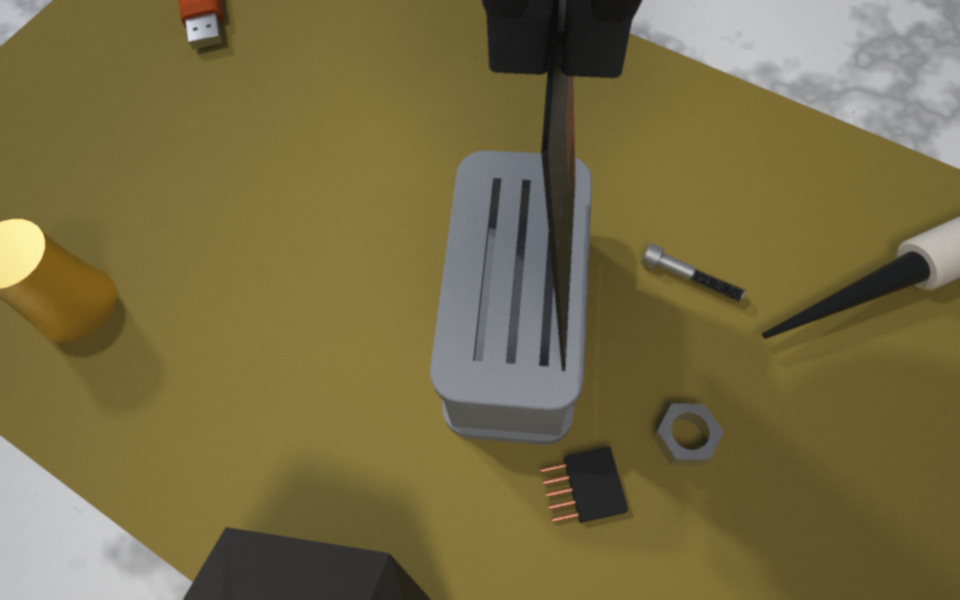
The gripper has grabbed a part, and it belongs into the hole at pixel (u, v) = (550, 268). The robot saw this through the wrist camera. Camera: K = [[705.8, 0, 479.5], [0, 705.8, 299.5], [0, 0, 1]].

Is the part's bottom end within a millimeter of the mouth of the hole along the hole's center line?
no
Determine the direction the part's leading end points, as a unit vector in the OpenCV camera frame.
[0.14, 0.42, 0.90]
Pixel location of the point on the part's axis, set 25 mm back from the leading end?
(566, 218)
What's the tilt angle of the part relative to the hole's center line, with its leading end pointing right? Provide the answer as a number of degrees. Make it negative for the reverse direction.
+5
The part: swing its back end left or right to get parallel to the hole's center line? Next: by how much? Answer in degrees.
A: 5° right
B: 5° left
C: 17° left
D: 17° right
A
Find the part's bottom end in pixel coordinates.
(569, 270)
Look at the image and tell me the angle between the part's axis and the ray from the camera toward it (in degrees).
27
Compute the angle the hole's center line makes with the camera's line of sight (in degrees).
27
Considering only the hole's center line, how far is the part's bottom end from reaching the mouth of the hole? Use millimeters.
9.6 mm
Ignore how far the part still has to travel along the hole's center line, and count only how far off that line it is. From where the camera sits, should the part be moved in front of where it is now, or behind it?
behind
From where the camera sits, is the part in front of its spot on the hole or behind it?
in front
